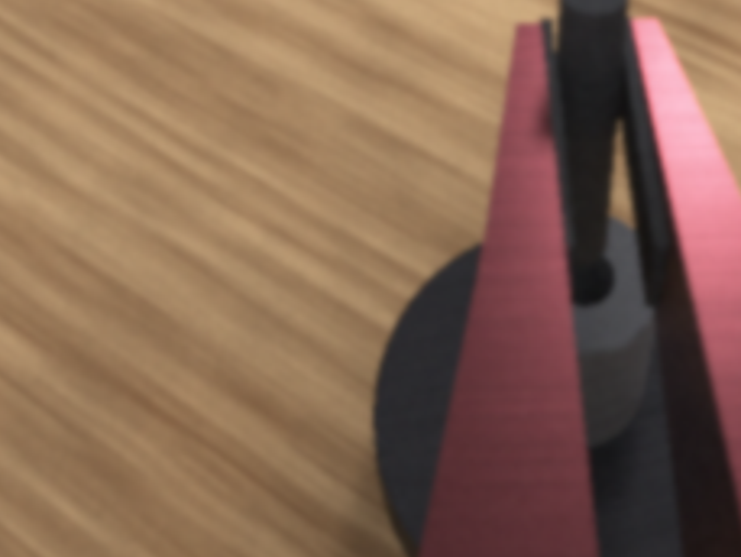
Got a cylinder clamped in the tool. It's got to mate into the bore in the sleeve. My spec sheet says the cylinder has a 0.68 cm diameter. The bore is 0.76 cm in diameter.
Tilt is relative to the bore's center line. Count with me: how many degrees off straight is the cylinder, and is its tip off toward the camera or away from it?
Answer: 3 degrees, toward the camera.
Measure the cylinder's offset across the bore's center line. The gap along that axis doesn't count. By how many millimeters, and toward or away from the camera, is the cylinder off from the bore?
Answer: 1 mm toward the camera.
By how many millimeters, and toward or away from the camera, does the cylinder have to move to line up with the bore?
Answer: 1 mm away from the camera.
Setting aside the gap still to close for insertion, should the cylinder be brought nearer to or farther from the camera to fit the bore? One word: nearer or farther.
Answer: farther
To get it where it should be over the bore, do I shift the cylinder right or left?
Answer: right
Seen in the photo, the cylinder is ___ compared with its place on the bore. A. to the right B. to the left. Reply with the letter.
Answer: B
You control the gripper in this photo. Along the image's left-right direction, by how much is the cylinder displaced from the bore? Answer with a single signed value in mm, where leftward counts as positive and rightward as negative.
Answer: +1 mm
